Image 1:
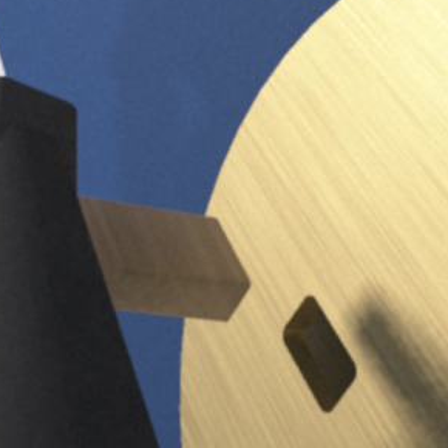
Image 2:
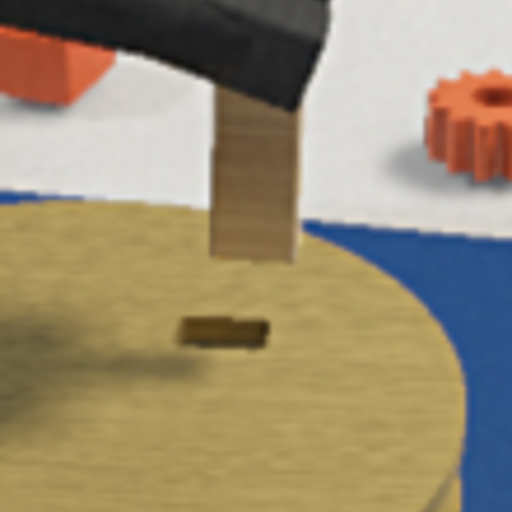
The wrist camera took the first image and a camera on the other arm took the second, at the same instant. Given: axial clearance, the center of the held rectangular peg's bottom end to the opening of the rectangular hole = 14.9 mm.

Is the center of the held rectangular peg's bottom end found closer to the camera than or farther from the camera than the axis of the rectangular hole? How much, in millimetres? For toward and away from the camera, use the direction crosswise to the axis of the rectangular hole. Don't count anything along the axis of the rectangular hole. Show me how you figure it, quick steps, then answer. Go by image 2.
Image 2: tip at (254, 250), rectangular hole at (222, 332)
Image 1: tip at (222, 268), rectangular hole at (318, 352)
Let g be the gap along the axis, d the offset away from image 2's camera, and s the offset to the right in image 2
s ≈ 3.9 mm
In image 2 it looks 9.3 mm out along the axis: 0.85 g + 0.53 d - 0.01 s = 9.3
In image 1 it looks -7.4 mm across the axis (down is positive): 0.77 d - 0.63 s = -7.4
Solving: g = 15.0 mm, d = -6.4 mm
Final answer: closer, 6.4 mm
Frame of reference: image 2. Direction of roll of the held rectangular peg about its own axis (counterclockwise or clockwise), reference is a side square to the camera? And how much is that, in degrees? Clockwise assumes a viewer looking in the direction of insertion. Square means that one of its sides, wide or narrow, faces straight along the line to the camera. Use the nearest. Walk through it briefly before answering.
Across its tip, its midline runs from (211, 247) to (297, 253)
Square to the camera, that would run from (211, 249) to (298, 251)
So it's rolled about 5° clockwise
Final answer: clockwise, 5°
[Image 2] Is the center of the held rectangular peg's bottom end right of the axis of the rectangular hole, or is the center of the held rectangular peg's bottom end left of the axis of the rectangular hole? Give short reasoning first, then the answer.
Tip at (254, 250), rectangular hole at (222, 332)
Gap along the axis ≈ 14.9 mm
Pushed straight in, it lands at (255, 360)
Its miss has a component of 33.1 px right
Scale that way ≈ 8.42 px/mm
Offset = 33.1 / 8.42 = 3.9 mm
Final answer: right
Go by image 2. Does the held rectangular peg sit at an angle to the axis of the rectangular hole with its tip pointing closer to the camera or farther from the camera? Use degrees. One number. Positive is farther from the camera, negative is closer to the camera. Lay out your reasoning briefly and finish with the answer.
Tip at (254, 250)
10 mm back along its center line: (256, 171)
If it were straight, that would be at (253, 171)
The difference has a component of 0.8 px farther from the camera
At about 4.08 px/mm, that's 0.8 / 4.08 = 0.2 mm
Its rear end leans asin(0.2 / 10) = 1° that way, so its tip points closer to the camera
Final answer: -1
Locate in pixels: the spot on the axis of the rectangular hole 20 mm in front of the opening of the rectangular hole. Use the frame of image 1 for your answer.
(175, 339)
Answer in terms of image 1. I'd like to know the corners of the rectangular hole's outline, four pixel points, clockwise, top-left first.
(310, 289), (360, 372), (326, 419), (278, 334)
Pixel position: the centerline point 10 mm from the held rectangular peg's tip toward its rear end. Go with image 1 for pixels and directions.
(144, 258)
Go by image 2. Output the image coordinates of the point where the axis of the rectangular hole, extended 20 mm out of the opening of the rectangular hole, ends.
(219, 185)
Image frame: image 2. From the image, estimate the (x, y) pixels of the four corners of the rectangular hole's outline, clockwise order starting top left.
(180, 315), (271, 319), (265, 351), (171, 346)
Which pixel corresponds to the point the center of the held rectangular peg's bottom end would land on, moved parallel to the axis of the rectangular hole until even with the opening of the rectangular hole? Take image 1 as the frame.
(324, 282)
